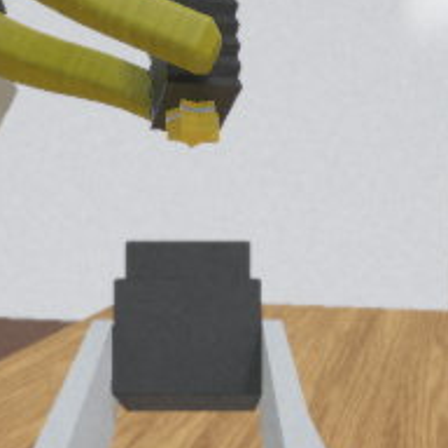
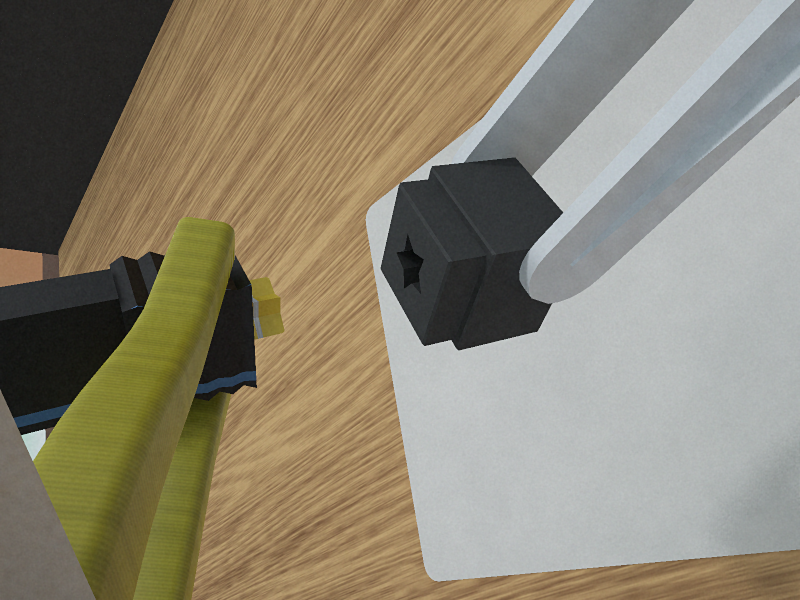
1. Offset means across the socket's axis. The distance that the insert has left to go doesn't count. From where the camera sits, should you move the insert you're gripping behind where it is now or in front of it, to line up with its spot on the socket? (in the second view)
In front

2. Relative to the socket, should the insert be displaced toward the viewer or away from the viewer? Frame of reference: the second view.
Toward the viewer

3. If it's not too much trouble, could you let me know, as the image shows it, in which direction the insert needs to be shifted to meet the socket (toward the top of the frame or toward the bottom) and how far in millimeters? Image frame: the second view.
Toward the top of the frame, 2.8 mm

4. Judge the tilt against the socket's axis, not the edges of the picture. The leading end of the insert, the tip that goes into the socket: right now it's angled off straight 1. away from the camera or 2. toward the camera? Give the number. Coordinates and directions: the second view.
1

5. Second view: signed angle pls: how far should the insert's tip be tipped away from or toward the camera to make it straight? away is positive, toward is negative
-2°

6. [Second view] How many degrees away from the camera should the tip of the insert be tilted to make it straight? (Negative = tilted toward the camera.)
-2°
